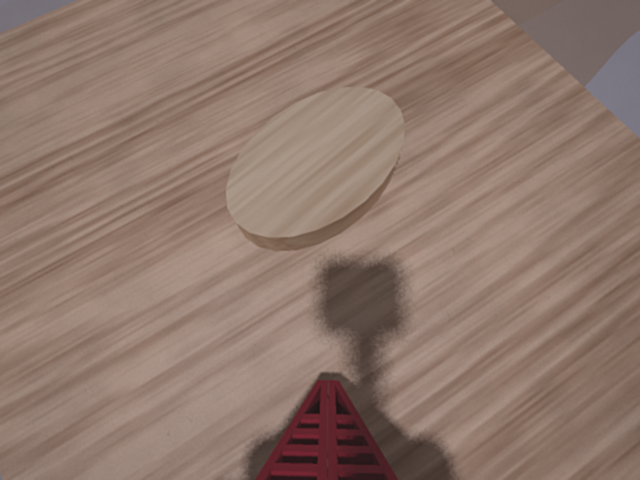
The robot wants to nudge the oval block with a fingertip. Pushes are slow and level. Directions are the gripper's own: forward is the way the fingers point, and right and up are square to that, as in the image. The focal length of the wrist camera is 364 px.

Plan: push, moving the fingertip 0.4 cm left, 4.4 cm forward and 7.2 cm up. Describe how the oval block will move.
It slides along with almost no turn.

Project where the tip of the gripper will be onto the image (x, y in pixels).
(321, 209)

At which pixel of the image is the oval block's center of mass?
(318, 167)

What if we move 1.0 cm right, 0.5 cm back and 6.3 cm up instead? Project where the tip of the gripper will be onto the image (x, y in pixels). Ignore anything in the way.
(358, 252)
